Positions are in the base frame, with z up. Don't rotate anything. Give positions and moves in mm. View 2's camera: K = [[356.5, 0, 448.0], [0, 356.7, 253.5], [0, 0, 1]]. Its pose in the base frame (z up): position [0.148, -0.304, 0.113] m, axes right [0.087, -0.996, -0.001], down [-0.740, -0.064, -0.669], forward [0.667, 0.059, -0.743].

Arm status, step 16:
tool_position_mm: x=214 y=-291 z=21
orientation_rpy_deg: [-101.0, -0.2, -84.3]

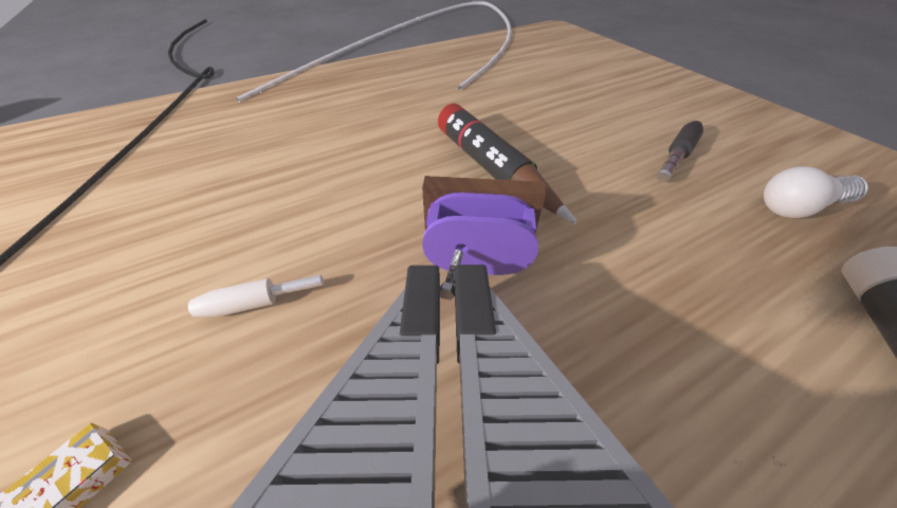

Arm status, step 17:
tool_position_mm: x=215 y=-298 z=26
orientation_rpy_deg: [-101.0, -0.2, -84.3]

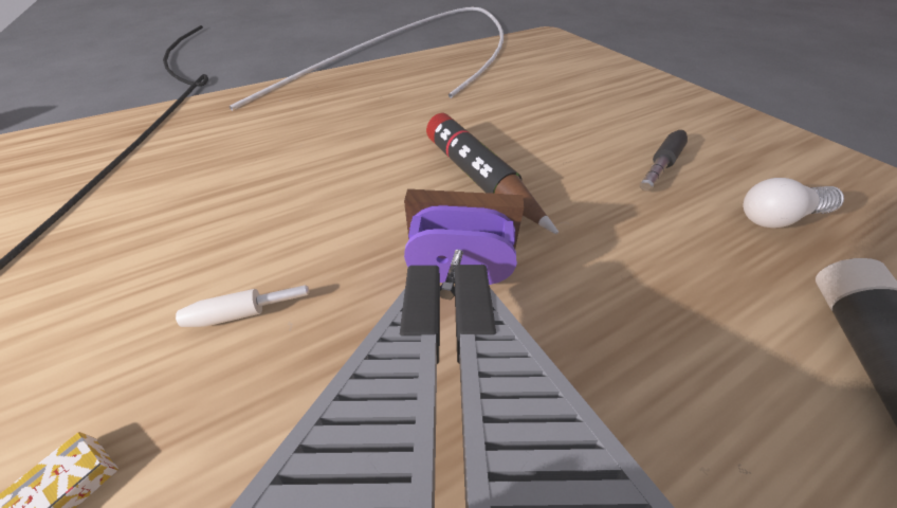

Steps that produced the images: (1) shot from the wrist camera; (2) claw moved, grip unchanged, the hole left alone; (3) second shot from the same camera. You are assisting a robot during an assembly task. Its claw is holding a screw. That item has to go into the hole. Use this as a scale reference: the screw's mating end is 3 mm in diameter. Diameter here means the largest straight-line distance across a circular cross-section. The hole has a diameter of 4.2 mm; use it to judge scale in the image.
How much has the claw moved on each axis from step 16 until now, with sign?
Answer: x=1 y=-7 z=5

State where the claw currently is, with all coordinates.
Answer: x=215 y=-298 z=26

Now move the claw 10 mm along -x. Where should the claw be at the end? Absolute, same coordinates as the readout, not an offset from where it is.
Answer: x=205 y=-298 z=26
